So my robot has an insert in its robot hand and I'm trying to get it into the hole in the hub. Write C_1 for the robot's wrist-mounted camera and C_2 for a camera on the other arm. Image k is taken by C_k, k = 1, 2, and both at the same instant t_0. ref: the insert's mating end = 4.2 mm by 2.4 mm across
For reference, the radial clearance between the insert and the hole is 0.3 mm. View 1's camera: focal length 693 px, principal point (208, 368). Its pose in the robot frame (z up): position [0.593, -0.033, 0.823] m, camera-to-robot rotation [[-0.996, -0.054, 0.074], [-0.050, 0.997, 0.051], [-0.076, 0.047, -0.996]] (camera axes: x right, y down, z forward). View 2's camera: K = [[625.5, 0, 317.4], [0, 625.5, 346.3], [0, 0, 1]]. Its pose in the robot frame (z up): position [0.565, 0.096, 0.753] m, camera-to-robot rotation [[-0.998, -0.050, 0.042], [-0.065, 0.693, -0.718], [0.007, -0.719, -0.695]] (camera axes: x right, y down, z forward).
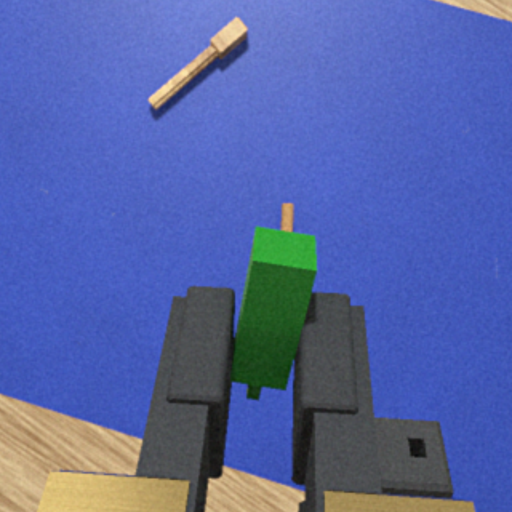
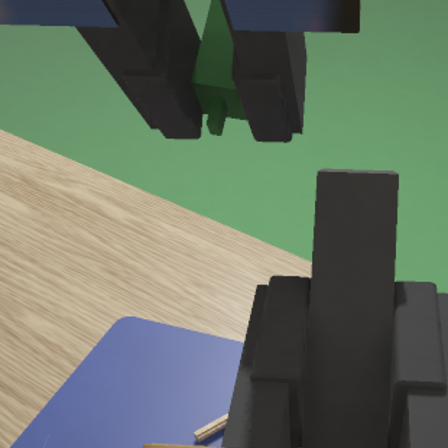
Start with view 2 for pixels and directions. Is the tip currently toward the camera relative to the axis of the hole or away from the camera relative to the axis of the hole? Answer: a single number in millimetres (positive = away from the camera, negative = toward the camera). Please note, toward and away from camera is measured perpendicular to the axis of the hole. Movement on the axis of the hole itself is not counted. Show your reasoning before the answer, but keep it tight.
View 2: tip at (213, 130), hole at (367, 186)
View 1: tip at (252, 392), hole at (417, 447)
Let g be the gap along the axis, d the offset away from view 2's camera, and s the offset to the right in view 2
s ≈ -31.0 mm
In view 2 it looks 10.1 mm out along the axis: 0.93 g - 0.35 d - 0.05 s = 10.1
In view 1 it looks 0.9 mm out along the axis: 0.69 g + 0.66 d + 0.3 s = 0.9
Solving: g = 10.8 mm, d = 4.2 mm
So: 4.2

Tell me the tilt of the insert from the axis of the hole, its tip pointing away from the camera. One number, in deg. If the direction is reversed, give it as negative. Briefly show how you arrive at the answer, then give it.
Tip at (213, 130)
10 mm back along its center line: (224, 85)
If it were straight, that would be at (217, 83)
The difference has a component of 1.4 px away from the camera
At about 2.61 px/mm, that's 1.4 / 2.61 = 0.5 mm
Its rear end leans asin(0.5 / 10) = 3° that way, so its tip points toward the camera
So: -3

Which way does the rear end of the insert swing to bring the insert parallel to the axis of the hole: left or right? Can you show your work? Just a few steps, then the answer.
Tip at (213, 130)
10 mm back along its center line: (224, 85)
If it were straight, that would be at (217, 83)
The difference has a component of 6.8 px right
At about 4.96 px/mm, that's 6.8 / 4.96 = 1.4 mm
Its rear end leans asin(1.4 / 10) = 8° that way, so its tip points left
So: left

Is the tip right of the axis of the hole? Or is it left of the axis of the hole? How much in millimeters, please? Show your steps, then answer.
Tip at (213, 130), hole at (367, 186)
Gap along the axis ≈ 10.9 mm
Pushed straight in, it lands at (209, 182)
Its miss has a component of 157.4 px left
Scale that way ≈ 5.07 px/mm
Offset = 157.4 / 5.07 = 31.0 mm
So: 31.0 mm left

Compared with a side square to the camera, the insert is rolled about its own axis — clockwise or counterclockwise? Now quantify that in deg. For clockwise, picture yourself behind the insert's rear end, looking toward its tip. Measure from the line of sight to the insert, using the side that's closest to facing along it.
Hard to tell from this view: somewhere between 35 degrees clockwise and 2 degrees clockwise. I'd look again from closer, or from another side.

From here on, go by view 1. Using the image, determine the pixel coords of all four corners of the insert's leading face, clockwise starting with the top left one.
(247, 384), (259, 386), (258, 401), (245, 399)

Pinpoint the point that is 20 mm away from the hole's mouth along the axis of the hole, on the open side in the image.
(440, 368)

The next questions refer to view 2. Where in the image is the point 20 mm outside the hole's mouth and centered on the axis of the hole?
(371, 90)

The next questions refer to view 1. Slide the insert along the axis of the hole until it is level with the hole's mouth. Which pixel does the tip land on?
(250, 433)

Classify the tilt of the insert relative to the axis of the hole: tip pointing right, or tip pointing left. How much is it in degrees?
7 degrees left

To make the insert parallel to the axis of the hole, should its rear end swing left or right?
left
